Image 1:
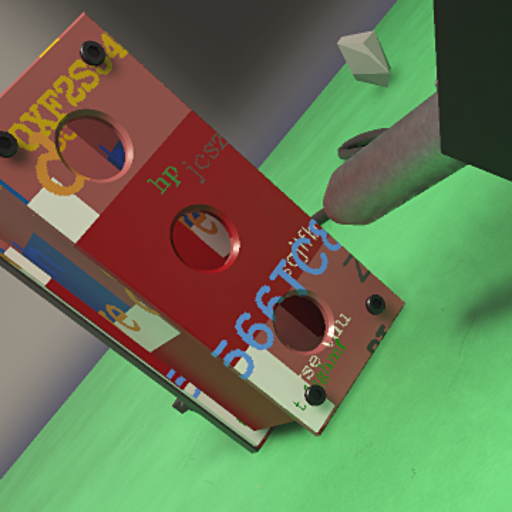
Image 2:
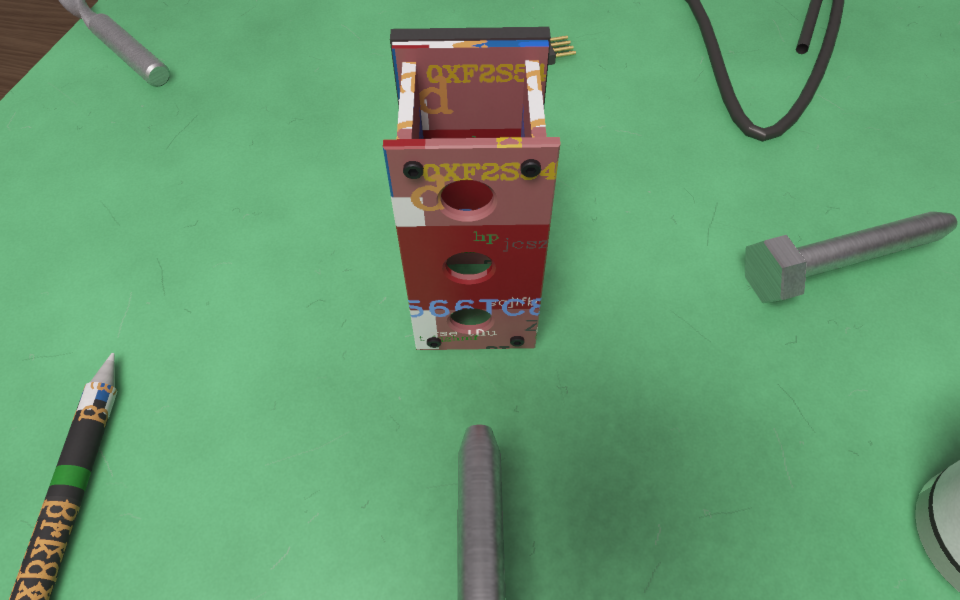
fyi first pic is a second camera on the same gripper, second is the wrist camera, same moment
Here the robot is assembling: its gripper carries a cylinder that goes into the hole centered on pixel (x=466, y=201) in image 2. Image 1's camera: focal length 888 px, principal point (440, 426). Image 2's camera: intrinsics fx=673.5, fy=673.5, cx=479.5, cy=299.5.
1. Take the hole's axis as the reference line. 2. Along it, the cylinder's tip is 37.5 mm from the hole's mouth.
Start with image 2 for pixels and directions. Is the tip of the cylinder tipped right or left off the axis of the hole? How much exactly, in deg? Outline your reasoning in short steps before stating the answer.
Tip at (478, 429)
30 mm back along its center line: (481, 572)
If it were straight, that would be at (481, 572)
The difference has a component of 0.0 px right
At about 5.1 px/mm, that's 0.0 / 5.1 = 0.0 mm
Its back end leans asin(0.0 / 30) = 0° that way
=> 0°
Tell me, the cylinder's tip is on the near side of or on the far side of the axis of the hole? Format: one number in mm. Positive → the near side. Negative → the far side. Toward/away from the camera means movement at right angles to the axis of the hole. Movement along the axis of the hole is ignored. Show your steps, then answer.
Image 2: tip at (478, 429), hole at (466, 201)
Image 1: tip at (340, 205), hole at (94, 145)
Let g be the gap along the axis, d the offset away from image 2's camera, and s the offset to the right in image 2
s ≈ 2.0 mm
In image 2 it looks 50.1 mm out along the axis: 0.73 g + 0.68 d - 0.01 s = 50.1
In image 1 it looks 33.0 mm across the axis (right is positive): 0.98 d + 0.18 s = 33.0
Solving: g = 37.6 mm, d = 33.3 mm
=> -33.3
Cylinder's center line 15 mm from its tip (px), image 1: (388, 172)
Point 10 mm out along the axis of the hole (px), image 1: (107, 123)
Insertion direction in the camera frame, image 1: [-0.54, 0.10, 0.84]
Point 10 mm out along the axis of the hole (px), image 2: (467, 237)
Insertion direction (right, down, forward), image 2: [-0.02, -0.82, 0.57]
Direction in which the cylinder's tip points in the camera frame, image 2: [-0.02, -0.82, 0.57]
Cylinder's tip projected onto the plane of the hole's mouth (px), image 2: (476, 291)
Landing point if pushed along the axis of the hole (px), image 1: (251, 266)
